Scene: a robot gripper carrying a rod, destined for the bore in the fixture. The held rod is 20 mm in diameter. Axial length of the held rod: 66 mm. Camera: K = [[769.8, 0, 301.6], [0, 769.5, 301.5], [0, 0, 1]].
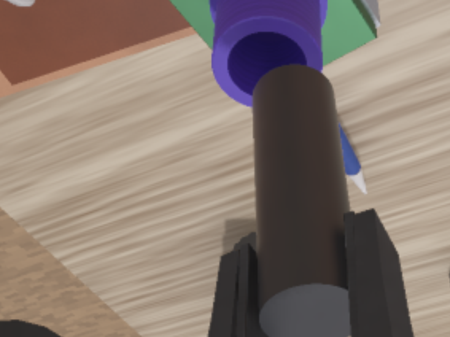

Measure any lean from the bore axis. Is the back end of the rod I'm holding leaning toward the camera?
Yes.

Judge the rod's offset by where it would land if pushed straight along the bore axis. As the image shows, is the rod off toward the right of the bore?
Yes

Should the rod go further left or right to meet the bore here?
left

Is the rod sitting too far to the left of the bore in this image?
No

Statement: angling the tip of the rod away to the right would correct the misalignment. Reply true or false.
true

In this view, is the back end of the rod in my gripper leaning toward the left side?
No
